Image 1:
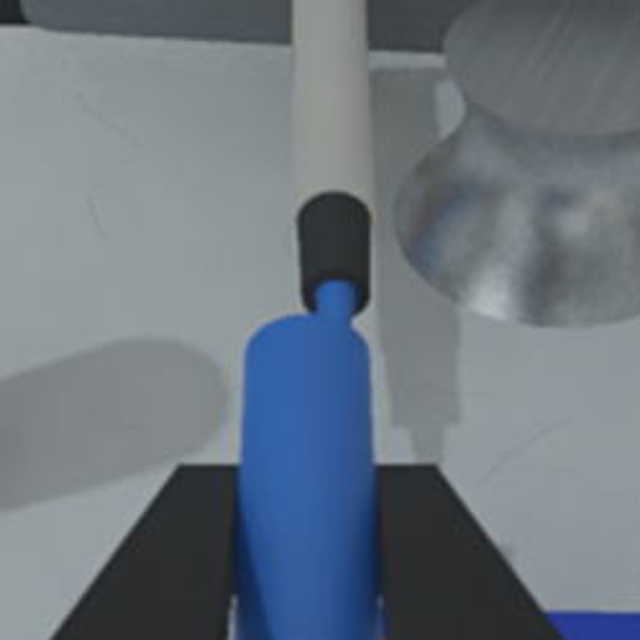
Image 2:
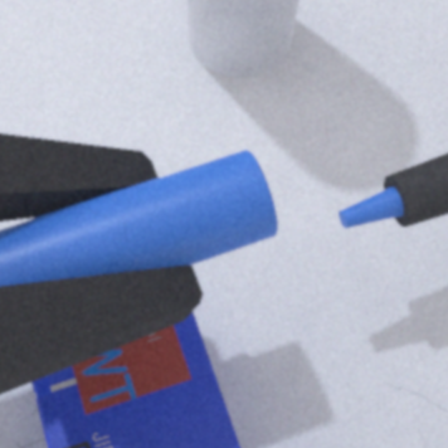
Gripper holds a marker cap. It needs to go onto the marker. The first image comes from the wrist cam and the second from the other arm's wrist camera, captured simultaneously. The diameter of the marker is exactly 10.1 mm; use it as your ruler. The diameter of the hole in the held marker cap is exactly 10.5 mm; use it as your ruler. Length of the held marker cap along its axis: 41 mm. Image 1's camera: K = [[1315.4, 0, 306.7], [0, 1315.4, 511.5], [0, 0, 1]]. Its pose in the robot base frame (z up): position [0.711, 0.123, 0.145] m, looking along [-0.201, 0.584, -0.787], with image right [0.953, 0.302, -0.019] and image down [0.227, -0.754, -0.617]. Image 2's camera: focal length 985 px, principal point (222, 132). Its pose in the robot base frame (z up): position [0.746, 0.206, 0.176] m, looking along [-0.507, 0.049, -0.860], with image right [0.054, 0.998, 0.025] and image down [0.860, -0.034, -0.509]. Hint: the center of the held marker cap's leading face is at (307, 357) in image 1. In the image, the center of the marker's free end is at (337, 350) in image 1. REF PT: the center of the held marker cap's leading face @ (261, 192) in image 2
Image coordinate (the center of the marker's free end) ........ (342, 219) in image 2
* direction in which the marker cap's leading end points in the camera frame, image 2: [0.94, -0.30, 0.19]
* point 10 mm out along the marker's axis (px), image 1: (338, 410)
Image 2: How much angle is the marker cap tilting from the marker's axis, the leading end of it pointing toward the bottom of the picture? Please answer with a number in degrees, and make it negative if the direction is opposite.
0
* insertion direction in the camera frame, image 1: [0.00, -0.79, 0.62]
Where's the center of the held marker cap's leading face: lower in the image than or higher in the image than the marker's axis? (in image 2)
higher
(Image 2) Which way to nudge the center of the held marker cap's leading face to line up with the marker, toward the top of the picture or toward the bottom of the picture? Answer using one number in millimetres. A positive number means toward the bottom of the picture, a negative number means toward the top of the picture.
8.2
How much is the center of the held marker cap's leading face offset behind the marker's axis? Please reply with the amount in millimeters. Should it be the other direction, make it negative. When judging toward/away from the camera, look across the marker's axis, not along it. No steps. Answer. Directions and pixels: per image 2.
-10.4
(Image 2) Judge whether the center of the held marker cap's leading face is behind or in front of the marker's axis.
in front
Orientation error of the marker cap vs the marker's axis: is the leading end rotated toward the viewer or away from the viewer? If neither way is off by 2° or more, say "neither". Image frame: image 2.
neither
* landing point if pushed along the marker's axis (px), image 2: (344, 165)
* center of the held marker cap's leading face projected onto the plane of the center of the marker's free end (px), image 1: (306, 271)
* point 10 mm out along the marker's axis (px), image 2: (286, 239)
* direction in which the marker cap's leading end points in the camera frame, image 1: [0.00, -0.80, 0.60]
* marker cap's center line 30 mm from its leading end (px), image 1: (307, 586)
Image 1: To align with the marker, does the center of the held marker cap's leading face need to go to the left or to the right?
right
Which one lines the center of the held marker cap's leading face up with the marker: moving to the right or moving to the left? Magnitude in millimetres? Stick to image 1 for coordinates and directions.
right, 3.5 mm
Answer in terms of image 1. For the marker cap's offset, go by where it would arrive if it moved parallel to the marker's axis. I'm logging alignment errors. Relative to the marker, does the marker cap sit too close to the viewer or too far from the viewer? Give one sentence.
It sits too close to the viewer.
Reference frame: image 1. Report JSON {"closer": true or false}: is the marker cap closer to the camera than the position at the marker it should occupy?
{"closer": true}
